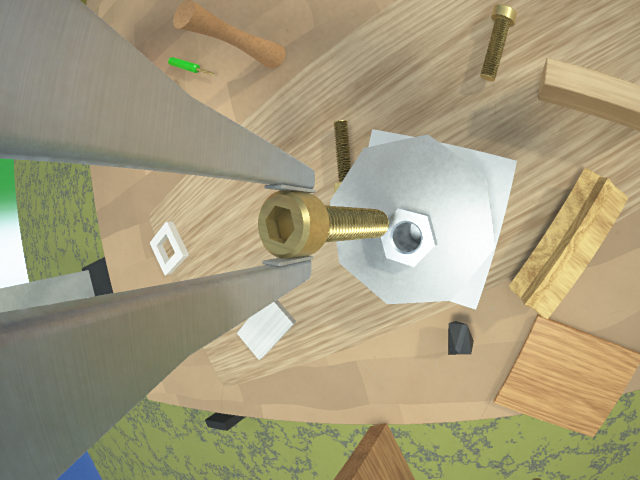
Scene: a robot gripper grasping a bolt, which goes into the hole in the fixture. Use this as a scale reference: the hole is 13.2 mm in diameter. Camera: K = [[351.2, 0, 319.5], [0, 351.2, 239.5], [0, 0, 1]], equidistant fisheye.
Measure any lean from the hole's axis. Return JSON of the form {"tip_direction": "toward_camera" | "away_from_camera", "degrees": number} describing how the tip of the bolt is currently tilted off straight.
{"tip_direction": "toward_camera", "degrees": 4}
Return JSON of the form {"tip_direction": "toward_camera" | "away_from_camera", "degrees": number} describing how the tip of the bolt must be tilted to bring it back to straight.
{"tip_direction": "away_from_camera", "degrees": 4}
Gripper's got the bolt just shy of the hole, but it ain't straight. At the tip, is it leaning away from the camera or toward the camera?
Toward
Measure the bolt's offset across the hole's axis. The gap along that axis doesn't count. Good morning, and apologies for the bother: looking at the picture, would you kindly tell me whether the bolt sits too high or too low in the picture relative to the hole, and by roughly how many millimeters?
Too high, by 10 mm
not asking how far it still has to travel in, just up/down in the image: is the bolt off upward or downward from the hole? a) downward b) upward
b
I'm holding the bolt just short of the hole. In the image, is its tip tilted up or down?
Down
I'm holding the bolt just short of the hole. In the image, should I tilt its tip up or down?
Up
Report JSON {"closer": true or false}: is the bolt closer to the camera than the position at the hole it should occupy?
{"closer": false}
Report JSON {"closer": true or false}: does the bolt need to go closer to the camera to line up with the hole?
{"closer": true}
